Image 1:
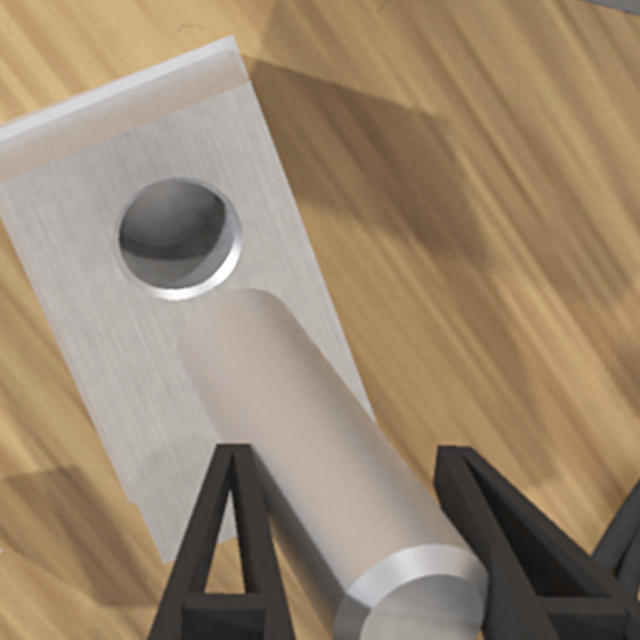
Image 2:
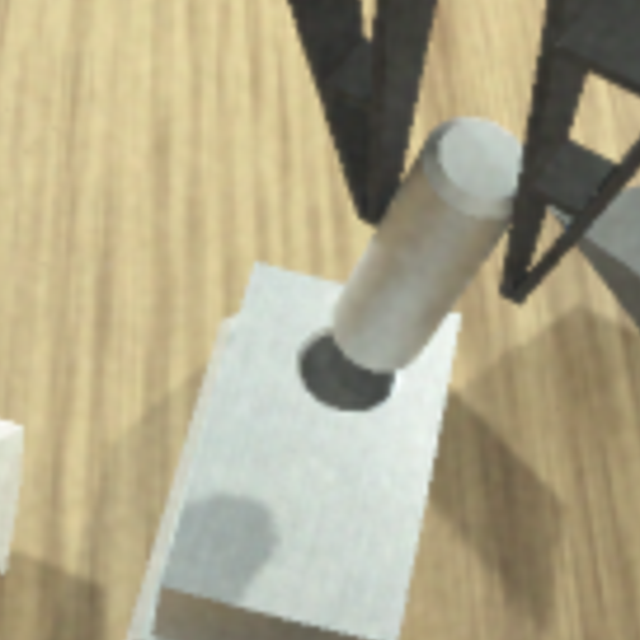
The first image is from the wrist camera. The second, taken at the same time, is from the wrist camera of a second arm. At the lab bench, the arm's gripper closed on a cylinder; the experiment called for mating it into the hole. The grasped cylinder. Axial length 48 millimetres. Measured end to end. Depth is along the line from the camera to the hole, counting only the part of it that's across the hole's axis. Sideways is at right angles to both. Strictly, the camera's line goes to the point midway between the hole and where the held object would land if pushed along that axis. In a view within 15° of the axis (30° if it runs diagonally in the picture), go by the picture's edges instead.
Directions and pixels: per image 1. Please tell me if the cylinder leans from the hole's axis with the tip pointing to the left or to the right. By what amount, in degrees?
Left, 7°
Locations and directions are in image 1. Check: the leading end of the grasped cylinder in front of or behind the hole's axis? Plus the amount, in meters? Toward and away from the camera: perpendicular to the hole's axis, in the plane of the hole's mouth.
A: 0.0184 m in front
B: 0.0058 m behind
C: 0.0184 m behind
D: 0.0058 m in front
B
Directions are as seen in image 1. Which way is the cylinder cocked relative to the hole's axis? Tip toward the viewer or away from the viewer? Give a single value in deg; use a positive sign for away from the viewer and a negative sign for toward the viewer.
-8
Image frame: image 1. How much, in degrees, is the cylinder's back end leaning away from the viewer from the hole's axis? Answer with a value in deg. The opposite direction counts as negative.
8
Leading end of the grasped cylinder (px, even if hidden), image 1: [232, 336]
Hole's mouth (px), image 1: [177, 239]
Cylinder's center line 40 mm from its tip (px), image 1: [382, 567]
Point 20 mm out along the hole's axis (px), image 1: [202, 304]
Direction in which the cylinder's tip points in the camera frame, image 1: [-0.21, -0.38, 0.90]
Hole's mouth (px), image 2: [349, 368]
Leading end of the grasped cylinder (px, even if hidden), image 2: [376, 331]
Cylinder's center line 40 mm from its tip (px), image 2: [463, 191]
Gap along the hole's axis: 0.0186 m
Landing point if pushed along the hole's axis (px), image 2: [353, 401]
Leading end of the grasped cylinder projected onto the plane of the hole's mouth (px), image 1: [206, 272]
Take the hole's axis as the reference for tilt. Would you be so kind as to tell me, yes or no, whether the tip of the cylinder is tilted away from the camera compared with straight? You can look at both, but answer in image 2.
Yes
